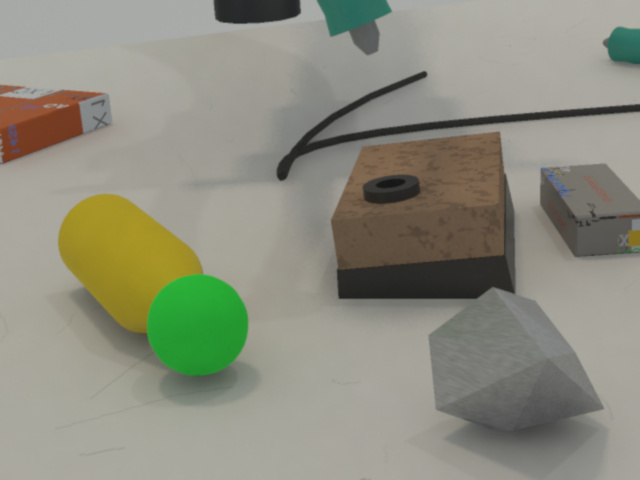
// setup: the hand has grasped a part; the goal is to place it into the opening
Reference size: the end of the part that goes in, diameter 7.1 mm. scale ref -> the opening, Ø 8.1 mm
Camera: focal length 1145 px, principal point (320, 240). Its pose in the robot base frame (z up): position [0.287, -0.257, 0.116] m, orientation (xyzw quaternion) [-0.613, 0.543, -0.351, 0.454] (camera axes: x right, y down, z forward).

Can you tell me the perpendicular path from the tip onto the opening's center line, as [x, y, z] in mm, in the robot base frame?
[4.6, 0.7, -0.1]

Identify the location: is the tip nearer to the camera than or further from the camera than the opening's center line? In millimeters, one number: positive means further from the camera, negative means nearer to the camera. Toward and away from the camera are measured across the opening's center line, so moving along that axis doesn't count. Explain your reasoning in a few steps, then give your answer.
Tip at (372, 53), opening at (390, 183)
Gap along the axis ≈ 35.6 mm
Pushed straight in, it lands at (391, 188)
Its miss has a component of 5.1 px nearer to the camera
Scale that way ≈ 1.11 px/mm
Offset = 5.1 / 1.11 = 4.6 mm
Answer: -4.6

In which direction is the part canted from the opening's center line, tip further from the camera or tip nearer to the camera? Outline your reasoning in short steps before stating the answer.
If it were straight, the part would be seen about 80° from end-on
It's seen about 86° from end-on
Its tail end leans 86 - 80 = 6° further from the camera, so its tip points nearer to the camera
Answer: Nearer

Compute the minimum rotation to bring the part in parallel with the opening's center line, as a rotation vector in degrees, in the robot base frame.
[14, -4, 0]

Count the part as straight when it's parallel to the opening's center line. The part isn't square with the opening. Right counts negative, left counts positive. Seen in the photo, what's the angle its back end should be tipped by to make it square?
-14°

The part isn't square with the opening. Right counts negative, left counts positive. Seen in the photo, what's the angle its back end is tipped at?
14°

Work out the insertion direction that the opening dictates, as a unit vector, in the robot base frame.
[0.00, -0.09, -1.00]

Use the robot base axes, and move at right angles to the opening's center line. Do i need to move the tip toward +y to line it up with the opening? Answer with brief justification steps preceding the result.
Move to the right ≈ -0.1 mm, along [0.15, -0.98, 0.09]
Move further from the camera ≈ 4.6 mm, along [0.99, 0.15, -0.01]
y: -0.1 × -0.98 + 4.6 × 0.15 = 0.8 mm
Answer: Yes

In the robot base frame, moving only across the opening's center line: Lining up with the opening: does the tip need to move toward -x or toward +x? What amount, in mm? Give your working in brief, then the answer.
Move to the right ≈ -0.1 mm, along [0.15, -0.98, 0.09]
Move further from the camera ≈ 4.6 mm, along [0.99, 0.15, -0.01]
x: -0.1 × 0.15 + 4.6 × 0.99 = 4.5 mm
Answer: +x, 4.5 mm
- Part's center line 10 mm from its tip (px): (357, 15)
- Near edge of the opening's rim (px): (391, 187)
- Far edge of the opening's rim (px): (390, 179)
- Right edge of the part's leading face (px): (378, 50)
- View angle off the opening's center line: 73°
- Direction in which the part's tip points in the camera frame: [0.38, 0.90, 0.20]
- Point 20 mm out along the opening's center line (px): (380, 109)
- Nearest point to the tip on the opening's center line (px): (371, 50)
